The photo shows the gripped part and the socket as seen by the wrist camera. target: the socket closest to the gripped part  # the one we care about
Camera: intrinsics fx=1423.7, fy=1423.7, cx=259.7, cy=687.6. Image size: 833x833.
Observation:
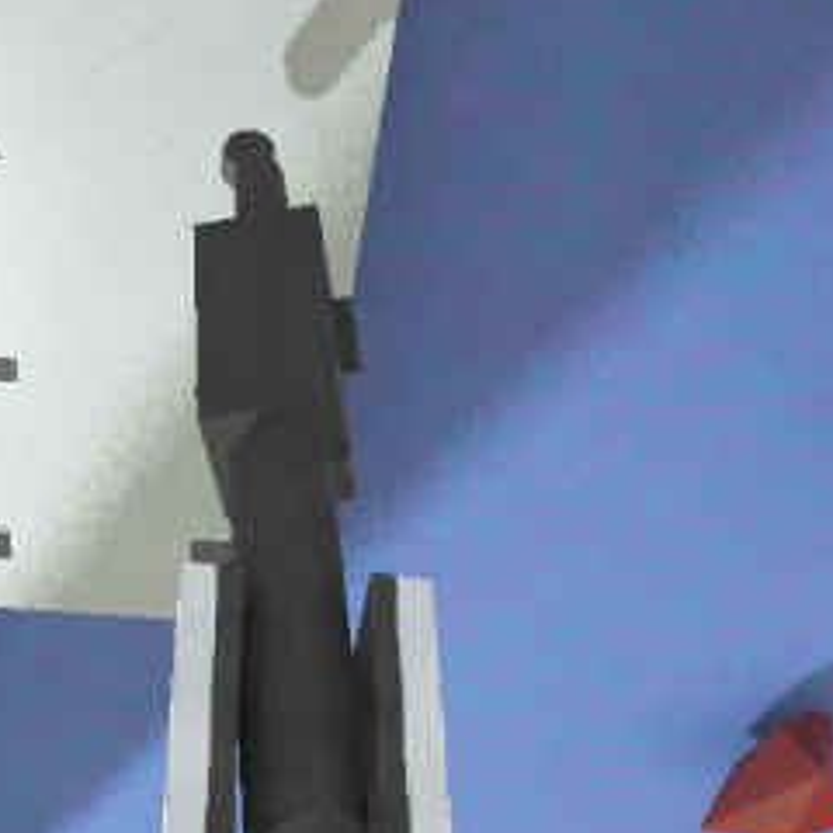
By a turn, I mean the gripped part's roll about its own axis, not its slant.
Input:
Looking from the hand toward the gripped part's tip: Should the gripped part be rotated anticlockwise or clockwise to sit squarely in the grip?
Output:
clockwise
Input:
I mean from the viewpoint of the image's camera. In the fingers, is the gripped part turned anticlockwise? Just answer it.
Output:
yes
